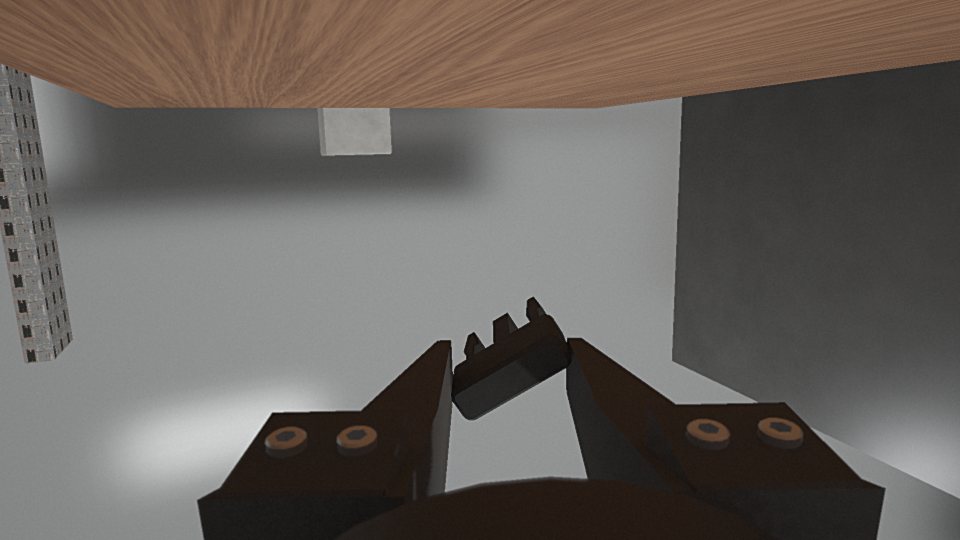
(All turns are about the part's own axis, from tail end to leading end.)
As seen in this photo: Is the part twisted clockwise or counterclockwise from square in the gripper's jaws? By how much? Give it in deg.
counterclockwise, 31.3 deg
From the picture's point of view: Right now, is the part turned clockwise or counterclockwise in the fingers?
counterclockwise
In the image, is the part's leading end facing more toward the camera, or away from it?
away
